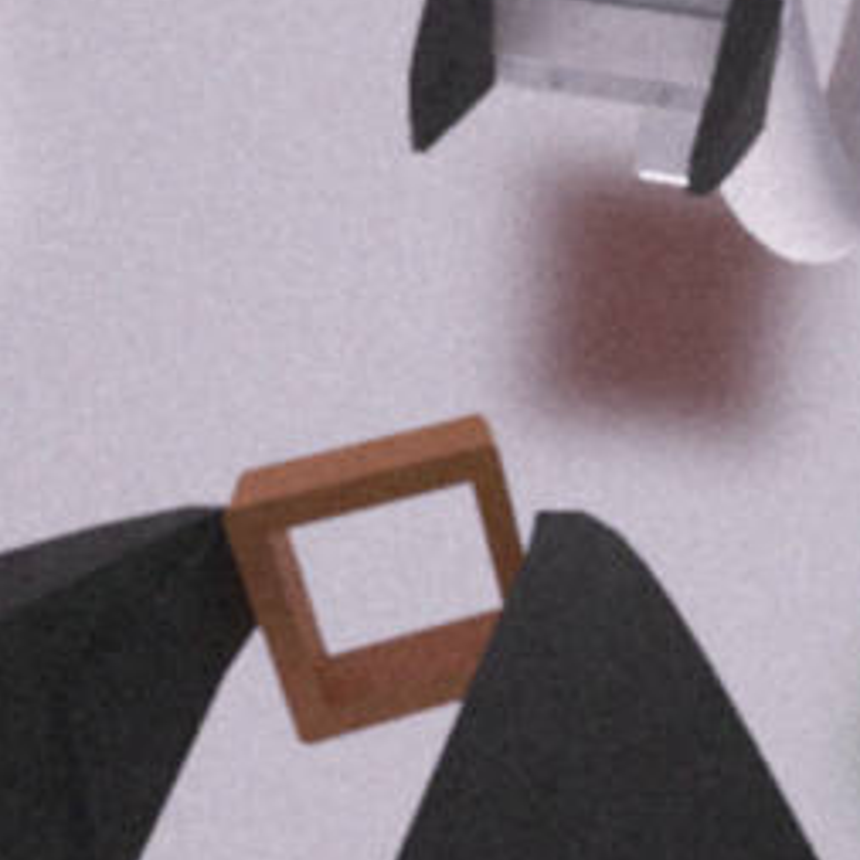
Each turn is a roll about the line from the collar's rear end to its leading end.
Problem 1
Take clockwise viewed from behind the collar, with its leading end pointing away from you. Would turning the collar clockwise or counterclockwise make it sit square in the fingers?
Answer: Clockwise
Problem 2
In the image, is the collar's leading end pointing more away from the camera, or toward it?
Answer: Away
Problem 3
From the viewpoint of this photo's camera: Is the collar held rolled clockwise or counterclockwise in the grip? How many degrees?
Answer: 12° counterclockwise
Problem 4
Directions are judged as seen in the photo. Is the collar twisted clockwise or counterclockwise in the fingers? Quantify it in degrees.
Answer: 12° counterclockwise
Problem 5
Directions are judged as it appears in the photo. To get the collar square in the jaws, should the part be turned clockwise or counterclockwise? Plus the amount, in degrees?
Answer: 12° clockwise
